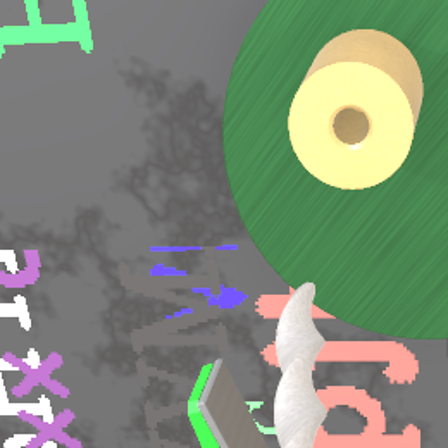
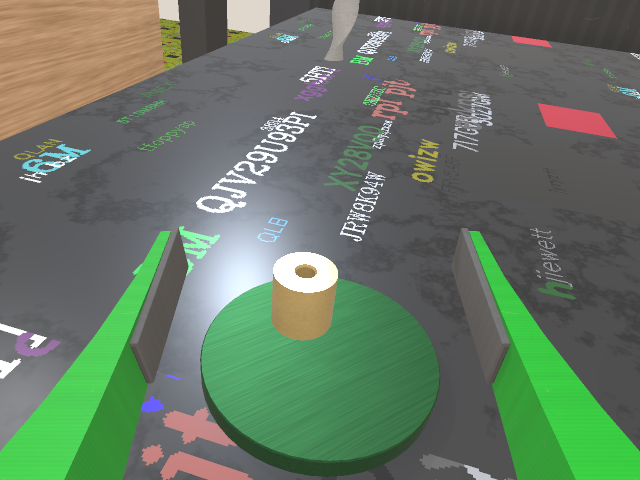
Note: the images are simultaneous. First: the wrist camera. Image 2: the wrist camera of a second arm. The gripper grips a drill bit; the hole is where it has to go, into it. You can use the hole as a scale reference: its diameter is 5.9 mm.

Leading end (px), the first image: [300, 301]
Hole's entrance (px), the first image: [350, 127]
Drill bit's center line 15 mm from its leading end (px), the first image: [300, 368]
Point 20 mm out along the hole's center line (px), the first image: [333, 170]
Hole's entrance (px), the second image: [305, 271]
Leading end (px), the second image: [333, 58]
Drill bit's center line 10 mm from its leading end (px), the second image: [344, 13]
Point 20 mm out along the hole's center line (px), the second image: [311, 216]
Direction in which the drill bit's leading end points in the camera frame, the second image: [-0.22, 0.74, 0.64]
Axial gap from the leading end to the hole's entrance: 64 mm
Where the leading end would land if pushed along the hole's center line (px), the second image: [311, 273]
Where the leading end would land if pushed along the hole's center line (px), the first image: [362, 129]
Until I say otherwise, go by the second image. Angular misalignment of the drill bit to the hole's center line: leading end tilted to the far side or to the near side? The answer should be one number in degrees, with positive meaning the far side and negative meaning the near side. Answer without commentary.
6
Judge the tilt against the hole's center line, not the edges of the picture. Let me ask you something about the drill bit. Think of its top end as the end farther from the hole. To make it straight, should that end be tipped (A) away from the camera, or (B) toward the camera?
A
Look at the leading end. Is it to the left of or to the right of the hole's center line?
Right
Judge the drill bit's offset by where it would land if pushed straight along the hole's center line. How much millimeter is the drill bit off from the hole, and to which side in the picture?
2 mm to the right
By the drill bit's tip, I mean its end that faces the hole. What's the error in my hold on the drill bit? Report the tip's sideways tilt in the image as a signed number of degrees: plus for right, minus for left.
-7°
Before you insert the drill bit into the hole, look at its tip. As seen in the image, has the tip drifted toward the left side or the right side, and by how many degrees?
The left side, 7 degrees
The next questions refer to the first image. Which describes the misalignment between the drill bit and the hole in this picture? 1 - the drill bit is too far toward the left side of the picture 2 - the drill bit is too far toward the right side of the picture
2
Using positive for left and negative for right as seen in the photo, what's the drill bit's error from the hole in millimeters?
-2 mm
